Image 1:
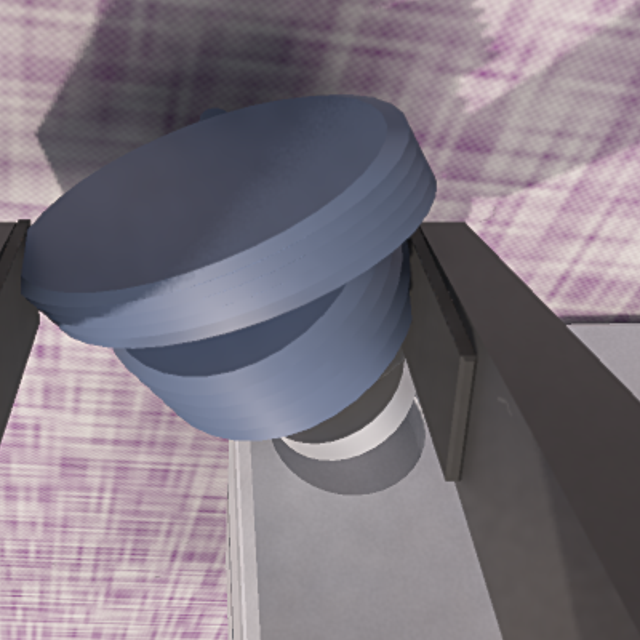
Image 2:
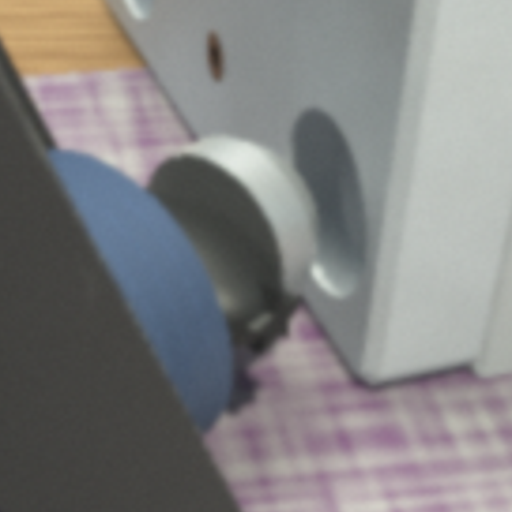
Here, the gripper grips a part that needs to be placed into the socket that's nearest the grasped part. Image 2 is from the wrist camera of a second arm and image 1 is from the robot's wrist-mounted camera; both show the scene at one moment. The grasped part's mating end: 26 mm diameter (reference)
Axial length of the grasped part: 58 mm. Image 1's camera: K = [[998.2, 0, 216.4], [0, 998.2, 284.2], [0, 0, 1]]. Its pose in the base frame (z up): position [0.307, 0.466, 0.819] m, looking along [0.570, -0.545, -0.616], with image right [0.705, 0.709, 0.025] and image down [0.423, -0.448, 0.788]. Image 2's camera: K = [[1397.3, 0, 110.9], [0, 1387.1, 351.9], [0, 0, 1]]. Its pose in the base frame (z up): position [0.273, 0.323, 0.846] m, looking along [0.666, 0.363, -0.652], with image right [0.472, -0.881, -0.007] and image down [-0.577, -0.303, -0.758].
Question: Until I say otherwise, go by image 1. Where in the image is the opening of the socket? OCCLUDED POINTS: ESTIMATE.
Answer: (346,423)
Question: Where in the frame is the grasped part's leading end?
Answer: (351,401)
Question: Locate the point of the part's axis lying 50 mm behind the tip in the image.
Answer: (216,231)
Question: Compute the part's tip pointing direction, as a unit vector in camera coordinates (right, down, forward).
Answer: [0.46, 0.53, 0.71]
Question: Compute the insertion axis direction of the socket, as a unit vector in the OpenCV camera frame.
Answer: [0.00, 0.62, 0.79]
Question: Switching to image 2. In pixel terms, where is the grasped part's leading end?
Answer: (265,208)
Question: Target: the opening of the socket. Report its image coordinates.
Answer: (324,203)
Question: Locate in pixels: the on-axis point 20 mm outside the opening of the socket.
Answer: (193,227)
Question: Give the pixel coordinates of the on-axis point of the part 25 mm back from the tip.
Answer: (141,283)
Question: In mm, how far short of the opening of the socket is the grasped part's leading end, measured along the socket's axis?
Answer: 9.4 mm
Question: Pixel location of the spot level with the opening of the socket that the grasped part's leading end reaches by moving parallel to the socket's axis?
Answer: (326,197)
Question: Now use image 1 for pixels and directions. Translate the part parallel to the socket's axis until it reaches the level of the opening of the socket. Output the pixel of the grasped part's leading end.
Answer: (346,429)
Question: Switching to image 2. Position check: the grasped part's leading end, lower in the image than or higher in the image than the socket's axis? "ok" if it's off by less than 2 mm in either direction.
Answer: ok
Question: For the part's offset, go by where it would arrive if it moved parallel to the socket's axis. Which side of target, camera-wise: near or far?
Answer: Near.
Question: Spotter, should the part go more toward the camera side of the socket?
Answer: No
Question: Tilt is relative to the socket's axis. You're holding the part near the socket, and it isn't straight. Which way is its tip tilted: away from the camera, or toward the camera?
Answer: away
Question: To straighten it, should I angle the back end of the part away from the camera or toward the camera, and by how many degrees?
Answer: Away from the camera, 22.4 degrees
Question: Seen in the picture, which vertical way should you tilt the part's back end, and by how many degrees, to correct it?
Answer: Up, 15.7°
